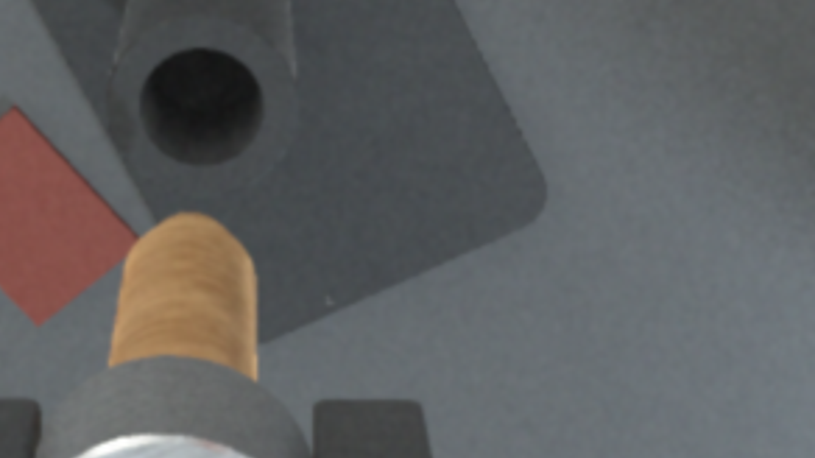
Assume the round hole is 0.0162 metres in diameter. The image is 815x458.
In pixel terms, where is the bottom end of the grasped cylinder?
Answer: (191, 251)

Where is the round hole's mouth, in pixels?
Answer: (201, 107)

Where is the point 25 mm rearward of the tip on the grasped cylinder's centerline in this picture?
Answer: (184, 337)

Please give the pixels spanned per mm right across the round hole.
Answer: 7.7

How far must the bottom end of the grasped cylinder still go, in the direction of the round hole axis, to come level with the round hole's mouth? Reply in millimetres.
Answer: 12.4 mm

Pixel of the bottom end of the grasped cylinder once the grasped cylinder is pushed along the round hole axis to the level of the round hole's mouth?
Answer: (193, 215)

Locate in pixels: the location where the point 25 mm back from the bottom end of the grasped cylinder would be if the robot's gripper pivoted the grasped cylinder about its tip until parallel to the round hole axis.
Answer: (184, 337)

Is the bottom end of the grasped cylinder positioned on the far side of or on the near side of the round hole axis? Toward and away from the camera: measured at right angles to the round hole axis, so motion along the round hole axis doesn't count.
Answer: far side
